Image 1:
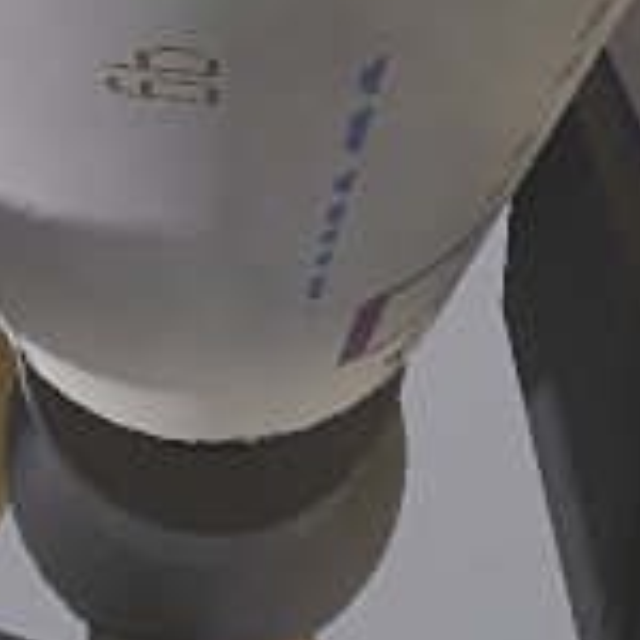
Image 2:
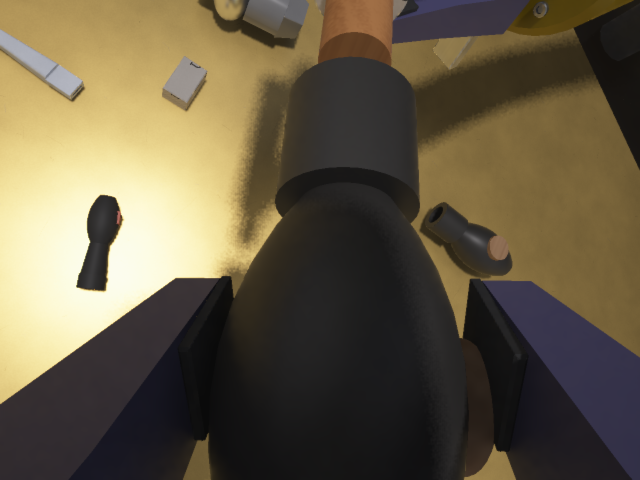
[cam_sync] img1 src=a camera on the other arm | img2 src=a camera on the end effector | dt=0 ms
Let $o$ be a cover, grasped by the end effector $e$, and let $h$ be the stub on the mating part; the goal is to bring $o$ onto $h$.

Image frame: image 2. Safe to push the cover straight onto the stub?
Yes. It's lined up and straight, so slide it straight on.
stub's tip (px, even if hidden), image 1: (211, 283)
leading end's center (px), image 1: (210, 323)
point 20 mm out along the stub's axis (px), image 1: (211, 345)
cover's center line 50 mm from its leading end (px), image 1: (204, 446)
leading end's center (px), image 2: (351, 107)
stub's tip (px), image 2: (354, 64)
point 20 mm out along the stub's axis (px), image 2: (347, 142)
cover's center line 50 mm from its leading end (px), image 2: (338, 378)
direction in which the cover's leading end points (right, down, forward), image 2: [0.07, -0.90, 0.43]
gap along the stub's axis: 1.16 cm
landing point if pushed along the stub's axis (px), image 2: (354, 64)
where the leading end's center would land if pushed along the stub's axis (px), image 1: (211, 285)
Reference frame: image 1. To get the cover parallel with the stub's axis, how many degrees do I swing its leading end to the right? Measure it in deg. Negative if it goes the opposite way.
-1
